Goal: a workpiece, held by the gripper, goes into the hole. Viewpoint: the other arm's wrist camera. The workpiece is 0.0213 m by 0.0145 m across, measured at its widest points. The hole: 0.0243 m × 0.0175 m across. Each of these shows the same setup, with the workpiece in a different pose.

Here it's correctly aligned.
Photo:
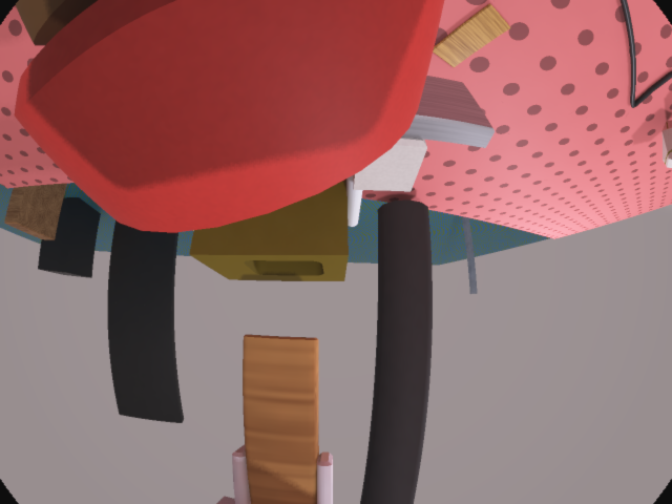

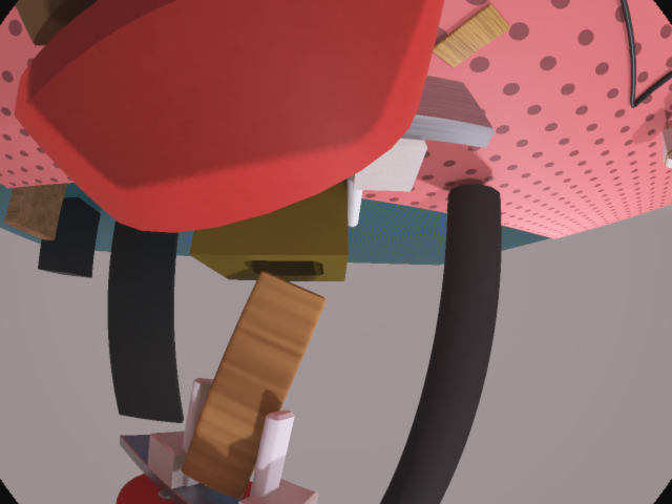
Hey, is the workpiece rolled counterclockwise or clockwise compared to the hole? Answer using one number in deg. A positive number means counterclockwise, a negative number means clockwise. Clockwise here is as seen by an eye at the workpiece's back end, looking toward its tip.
-9

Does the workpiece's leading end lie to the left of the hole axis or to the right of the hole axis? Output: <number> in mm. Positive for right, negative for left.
3
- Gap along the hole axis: 6 mm

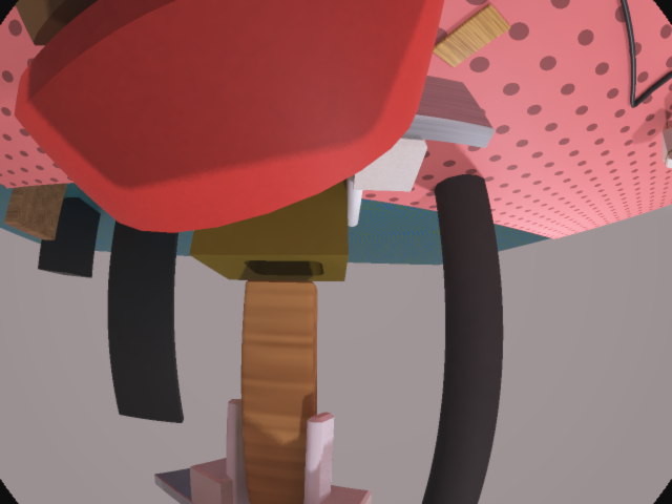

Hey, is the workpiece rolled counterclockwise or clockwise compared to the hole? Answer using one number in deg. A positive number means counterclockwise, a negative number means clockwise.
0

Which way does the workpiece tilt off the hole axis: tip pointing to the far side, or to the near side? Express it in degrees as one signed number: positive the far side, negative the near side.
0

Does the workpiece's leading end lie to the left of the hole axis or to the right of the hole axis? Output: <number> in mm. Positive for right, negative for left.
0
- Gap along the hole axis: 5 mm

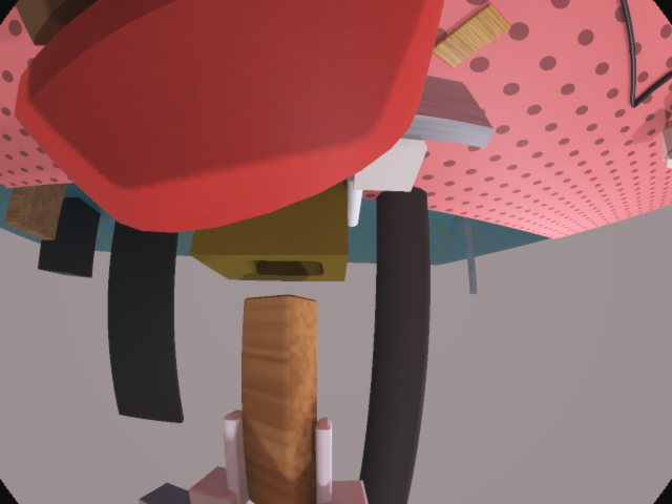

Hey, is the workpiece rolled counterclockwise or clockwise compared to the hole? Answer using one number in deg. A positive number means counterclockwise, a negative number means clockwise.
32

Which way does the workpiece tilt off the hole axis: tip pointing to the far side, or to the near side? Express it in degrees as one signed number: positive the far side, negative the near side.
0

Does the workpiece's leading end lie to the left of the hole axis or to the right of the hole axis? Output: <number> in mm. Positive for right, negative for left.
-1
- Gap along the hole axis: 10 mm

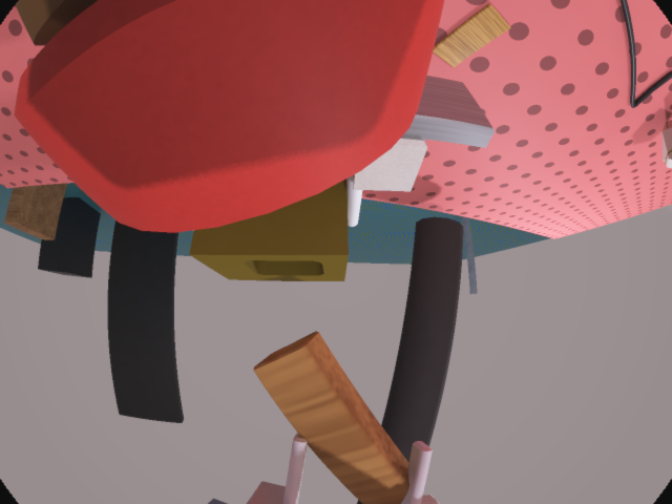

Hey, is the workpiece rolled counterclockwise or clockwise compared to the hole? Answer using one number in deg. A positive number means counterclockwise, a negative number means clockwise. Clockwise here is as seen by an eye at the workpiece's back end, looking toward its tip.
19

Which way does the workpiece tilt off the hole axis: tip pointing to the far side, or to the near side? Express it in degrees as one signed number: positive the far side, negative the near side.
-4

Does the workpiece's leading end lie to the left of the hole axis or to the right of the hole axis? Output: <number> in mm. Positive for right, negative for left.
1
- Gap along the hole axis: 26 mm

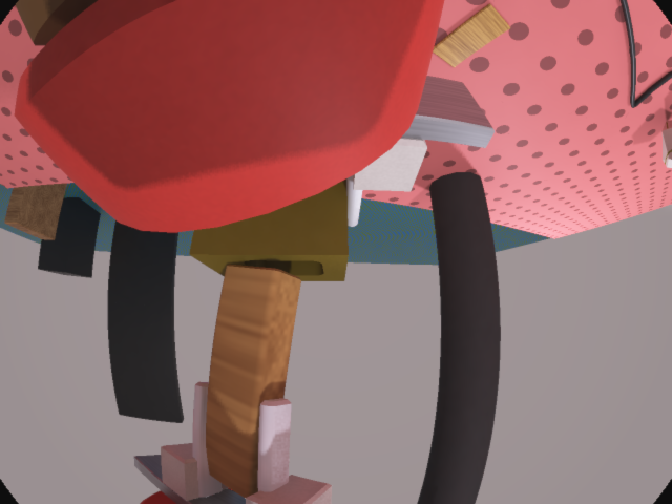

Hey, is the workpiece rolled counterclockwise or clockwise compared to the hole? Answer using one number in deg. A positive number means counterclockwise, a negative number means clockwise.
22

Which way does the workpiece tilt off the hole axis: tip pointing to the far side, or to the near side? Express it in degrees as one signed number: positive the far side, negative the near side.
-6

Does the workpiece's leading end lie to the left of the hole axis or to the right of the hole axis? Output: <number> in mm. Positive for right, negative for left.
-7
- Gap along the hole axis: 2 mm

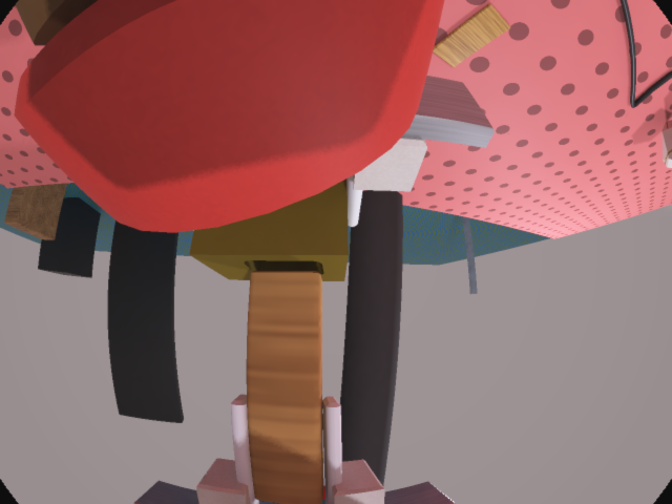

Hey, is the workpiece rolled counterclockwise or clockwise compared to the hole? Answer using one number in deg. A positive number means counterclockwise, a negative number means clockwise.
0

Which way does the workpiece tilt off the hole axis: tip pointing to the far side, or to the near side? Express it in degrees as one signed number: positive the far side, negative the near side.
0

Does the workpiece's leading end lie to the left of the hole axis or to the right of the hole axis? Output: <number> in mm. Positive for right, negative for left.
1
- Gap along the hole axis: 2 mm

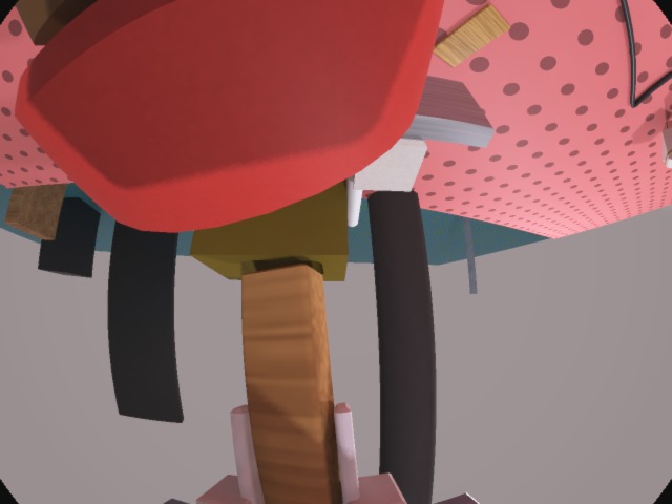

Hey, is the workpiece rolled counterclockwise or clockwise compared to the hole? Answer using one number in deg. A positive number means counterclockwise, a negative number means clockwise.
16

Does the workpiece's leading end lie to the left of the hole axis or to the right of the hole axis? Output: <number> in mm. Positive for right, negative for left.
-1
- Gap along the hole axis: 3 mm
